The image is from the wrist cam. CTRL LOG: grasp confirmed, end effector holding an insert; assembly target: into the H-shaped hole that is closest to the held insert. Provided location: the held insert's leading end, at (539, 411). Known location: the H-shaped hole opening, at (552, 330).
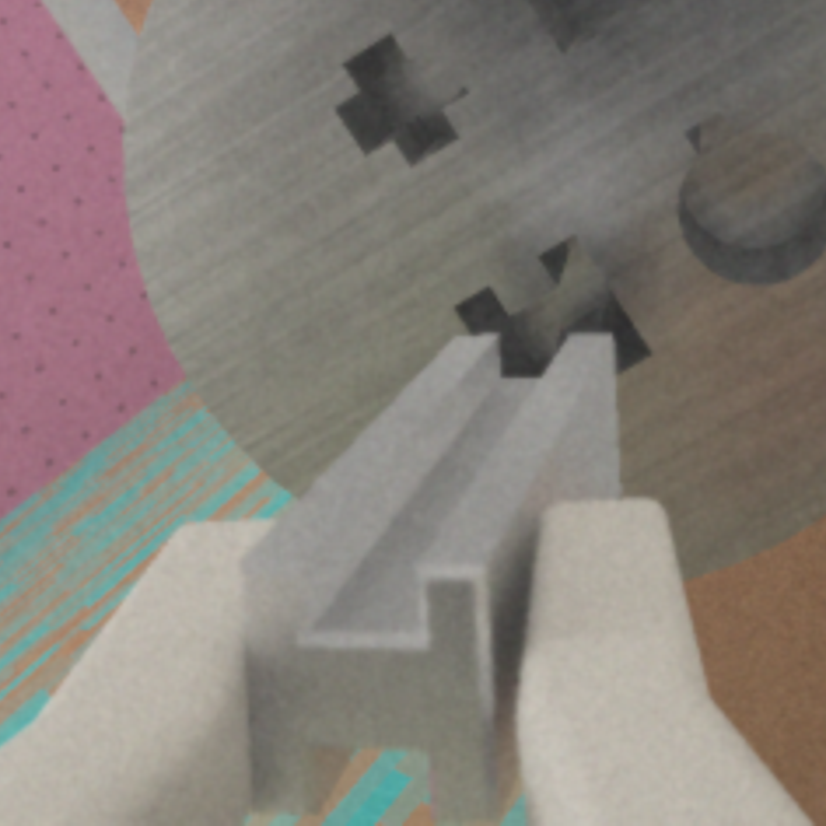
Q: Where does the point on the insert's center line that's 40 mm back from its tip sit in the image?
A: (385, 662)

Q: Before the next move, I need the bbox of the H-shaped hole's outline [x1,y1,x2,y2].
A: [461, 240, 645, 419]

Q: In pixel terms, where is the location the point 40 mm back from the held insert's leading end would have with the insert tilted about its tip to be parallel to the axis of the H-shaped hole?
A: (442, 739)

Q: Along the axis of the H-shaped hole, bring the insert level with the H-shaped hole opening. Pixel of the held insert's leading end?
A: (560, 339)

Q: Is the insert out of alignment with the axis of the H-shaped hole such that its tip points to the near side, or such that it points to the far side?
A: far side

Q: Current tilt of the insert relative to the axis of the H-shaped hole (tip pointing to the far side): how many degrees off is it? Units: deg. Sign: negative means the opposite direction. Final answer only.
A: 4

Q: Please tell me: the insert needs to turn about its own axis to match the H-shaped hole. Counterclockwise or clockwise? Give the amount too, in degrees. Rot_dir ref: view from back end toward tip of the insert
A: counterclockwise, 29°

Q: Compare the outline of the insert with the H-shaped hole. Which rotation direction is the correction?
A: Counterclockwise

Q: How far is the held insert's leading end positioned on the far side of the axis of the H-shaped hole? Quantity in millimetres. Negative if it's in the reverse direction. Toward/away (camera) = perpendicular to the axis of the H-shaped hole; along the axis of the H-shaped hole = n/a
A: 0.6

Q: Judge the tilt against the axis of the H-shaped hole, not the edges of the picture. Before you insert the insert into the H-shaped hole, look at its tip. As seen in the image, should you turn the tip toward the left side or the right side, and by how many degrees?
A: The left side, 6 degrees

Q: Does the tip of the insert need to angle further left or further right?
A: Further left
